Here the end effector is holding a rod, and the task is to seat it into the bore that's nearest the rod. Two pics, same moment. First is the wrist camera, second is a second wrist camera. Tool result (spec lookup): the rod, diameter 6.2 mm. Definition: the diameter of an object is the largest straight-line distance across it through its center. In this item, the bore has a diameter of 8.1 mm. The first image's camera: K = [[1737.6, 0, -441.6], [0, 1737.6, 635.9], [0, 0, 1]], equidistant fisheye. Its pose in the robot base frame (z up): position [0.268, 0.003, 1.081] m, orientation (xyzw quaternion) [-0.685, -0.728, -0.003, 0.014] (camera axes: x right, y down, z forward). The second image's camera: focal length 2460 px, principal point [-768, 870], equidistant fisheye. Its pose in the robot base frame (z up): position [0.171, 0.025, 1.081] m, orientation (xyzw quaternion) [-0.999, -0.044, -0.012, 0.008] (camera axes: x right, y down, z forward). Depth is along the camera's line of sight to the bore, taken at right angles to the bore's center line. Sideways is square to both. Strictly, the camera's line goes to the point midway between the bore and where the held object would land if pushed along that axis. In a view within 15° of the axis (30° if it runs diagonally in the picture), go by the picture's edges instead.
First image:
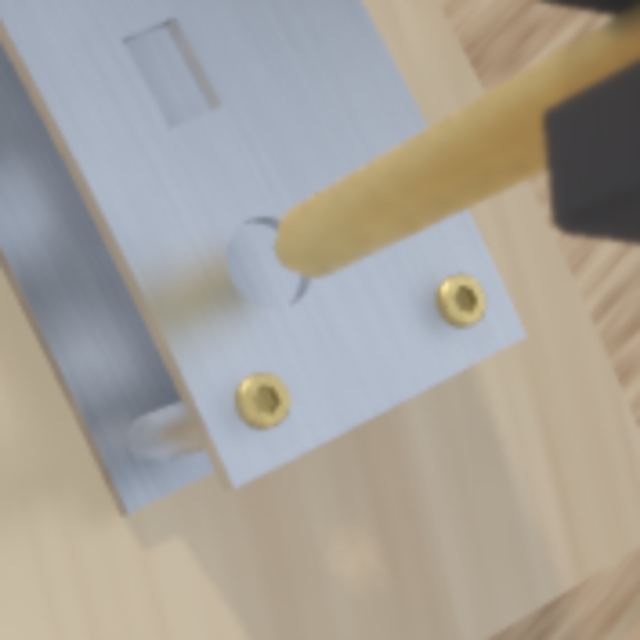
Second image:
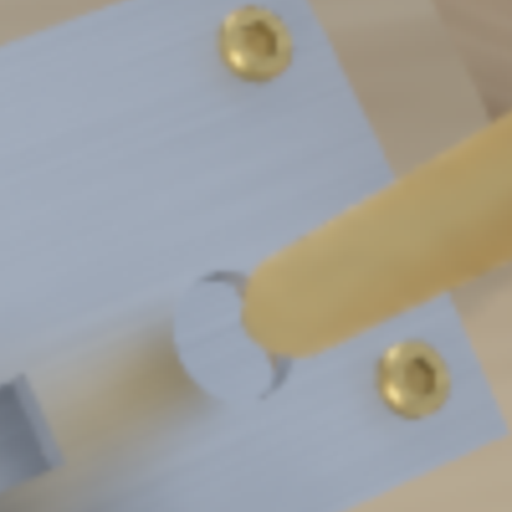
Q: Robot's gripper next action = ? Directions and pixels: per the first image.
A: It's lined up and straight, so slide it straight in.
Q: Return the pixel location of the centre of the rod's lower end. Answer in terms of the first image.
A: [292, 250]
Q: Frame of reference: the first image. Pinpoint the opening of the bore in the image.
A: [269, 262]
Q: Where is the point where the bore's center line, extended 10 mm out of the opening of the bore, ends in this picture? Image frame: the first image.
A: [320, 236]
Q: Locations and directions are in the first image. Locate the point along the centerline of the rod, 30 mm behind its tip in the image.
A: [474, 153]
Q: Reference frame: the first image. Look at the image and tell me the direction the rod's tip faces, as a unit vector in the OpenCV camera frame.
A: [-0.02, 0.02, 1.00]
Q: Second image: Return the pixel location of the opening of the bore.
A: [234, 337]
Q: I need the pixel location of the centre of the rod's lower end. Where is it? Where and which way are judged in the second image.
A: [267, 319]
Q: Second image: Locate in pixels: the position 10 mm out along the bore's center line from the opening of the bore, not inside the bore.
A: [305, 298]
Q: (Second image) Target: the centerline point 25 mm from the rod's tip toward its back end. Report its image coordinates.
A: [474, 208]
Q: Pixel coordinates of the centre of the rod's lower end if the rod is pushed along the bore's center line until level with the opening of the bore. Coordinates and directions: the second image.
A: [234, 337]
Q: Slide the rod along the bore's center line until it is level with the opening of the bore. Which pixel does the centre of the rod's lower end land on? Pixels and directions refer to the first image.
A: [269, 262]
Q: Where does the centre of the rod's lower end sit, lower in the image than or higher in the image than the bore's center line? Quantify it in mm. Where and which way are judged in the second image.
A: 0 mm
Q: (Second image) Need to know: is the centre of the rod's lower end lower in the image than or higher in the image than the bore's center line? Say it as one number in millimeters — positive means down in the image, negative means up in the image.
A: 0
